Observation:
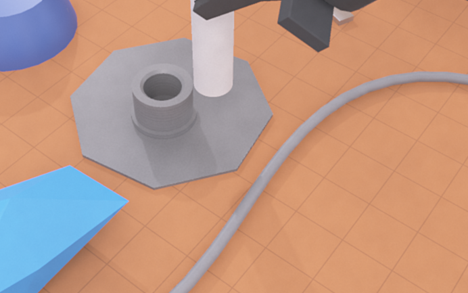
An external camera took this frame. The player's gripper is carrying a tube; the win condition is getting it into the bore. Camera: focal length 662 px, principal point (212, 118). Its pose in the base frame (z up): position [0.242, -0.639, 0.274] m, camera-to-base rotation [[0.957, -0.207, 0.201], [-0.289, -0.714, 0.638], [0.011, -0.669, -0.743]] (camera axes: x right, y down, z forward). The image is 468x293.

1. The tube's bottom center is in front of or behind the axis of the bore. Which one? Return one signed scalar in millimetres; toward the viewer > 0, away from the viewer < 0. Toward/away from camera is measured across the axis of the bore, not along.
7.5
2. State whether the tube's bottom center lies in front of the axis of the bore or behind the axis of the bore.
in front
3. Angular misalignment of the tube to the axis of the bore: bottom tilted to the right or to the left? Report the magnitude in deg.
right, 1°
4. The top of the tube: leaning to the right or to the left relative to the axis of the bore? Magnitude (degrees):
left, 1°
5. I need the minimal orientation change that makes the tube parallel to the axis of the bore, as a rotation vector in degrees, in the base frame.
[1, 1, 0]
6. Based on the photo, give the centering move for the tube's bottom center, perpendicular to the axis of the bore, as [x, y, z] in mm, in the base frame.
[-23.8, 13.9, 0.0]
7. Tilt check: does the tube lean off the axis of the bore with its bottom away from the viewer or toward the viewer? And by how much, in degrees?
toward, 1°
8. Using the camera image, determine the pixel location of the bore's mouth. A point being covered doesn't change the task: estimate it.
(162, 84)
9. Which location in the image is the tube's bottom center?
(213, 83)
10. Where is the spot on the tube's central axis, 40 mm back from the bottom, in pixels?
(212, 21)
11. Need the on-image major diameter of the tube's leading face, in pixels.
39 px
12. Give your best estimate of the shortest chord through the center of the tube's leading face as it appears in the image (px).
27 px
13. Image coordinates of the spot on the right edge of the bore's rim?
(181, 84)
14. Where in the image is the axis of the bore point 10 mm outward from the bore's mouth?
(161, 70)
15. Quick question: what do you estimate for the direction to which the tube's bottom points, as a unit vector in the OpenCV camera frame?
[0.01, 0.68, 0.73]
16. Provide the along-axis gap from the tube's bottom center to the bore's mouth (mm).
7.9 mm
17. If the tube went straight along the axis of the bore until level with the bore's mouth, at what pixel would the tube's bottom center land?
(213, 93)
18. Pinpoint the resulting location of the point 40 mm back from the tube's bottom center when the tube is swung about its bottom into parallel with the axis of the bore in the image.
(214, 22)
